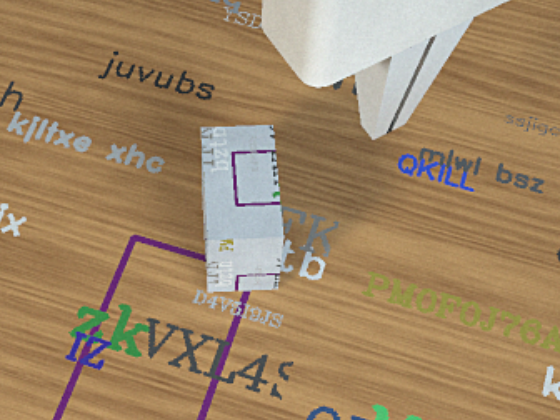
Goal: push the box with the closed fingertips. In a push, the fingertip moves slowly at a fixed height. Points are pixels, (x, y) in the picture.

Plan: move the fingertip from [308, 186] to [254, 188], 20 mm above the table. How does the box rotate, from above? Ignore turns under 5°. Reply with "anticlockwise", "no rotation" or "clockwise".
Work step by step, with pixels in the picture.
In the picture, it goes mostly left.
The center of mass is at [240, 209]. Projected to the push's height, it's at [239, 216].
The push's line passes above the center of mass.
Pushing left, above the center of mass, turns it counterclockwise.
Answer: anticlockwise
